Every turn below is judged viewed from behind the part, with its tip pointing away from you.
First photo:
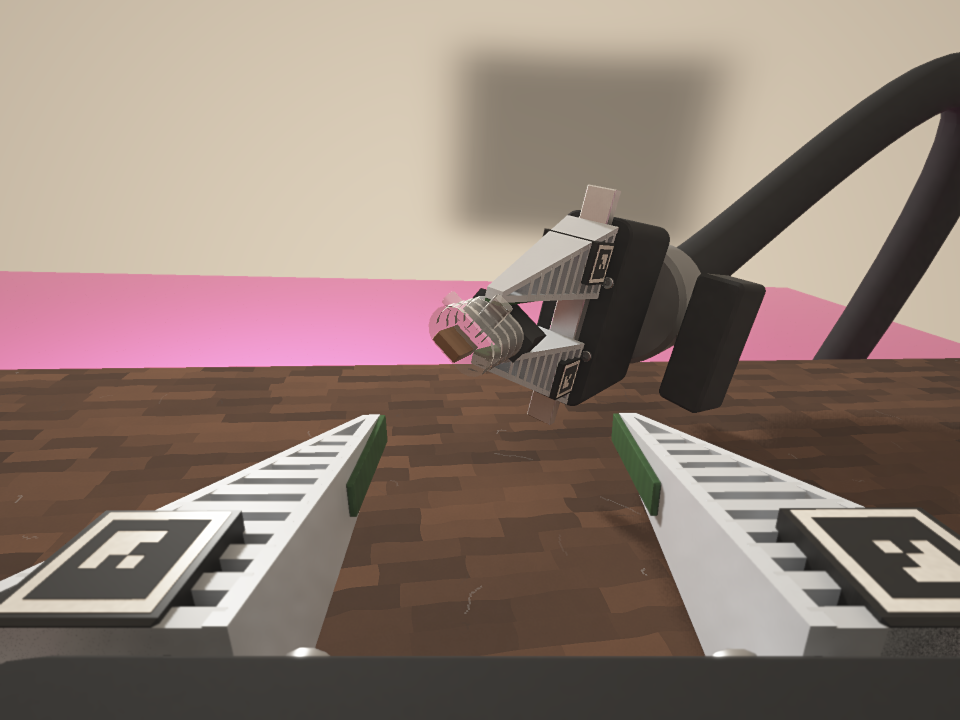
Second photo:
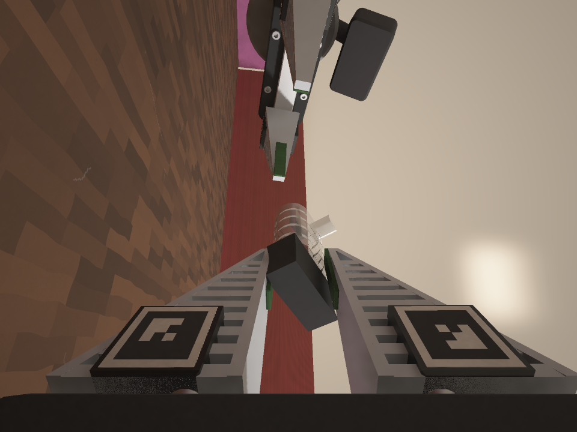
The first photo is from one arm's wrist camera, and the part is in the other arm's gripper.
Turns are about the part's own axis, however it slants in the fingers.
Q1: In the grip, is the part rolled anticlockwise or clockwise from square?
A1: Anticlockwise
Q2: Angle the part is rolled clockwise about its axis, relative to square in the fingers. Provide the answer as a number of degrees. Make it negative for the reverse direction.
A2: -30
